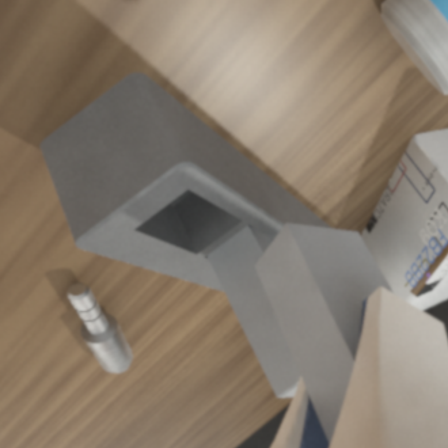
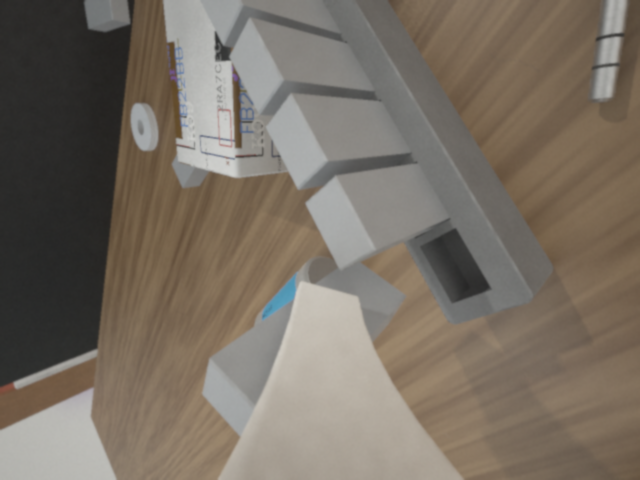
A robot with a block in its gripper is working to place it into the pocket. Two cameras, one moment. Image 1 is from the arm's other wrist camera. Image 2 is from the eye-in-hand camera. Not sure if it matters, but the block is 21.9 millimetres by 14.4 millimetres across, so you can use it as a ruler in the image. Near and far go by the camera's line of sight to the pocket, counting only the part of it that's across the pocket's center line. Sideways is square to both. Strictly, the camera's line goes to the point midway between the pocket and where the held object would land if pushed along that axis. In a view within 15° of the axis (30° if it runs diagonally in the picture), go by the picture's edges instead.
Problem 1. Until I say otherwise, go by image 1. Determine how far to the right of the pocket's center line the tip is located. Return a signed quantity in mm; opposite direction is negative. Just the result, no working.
21.1

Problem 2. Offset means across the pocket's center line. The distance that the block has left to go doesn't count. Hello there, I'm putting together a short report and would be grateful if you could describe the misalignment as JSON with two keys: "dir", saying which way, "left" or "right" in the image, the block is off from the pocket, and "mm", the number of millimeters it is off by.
{"dir": "right", "mm": 21.1}

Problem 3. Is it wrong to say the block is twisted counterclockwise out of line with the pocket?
No

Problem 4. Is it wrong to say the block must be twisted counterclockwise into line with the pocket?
Yes

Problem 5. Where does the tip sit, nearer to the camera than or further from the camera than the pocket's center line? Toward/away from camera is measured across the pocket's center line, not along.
nearer

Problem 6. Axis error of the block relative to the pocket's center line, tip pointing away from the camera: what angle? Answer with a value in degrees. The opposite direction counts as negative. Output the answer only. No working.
7
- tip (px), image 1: [307, 246]
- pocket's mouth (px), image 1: [193, 224]
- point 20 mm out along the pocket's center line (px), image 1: [225, 290]
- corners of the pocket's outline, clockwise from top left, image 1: [133, 229], [188, 189], [242, 220], [196, 254]
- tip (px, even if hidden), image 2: [371, 289]
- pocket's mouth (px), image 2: [453, 266]
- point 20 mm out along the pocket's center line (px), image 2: [427, 285]
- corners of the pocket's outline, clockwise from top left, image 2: [419, 246], [455, 227], [492, 289], [451, 303]
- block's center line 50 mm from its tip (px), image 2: [272, 379]
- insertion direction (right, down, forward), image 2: [0.67, -0.23, 0.70]
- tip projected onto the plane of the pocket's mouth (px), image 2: [401, 272]
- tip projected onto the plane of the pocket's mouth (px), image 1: [270, 184]
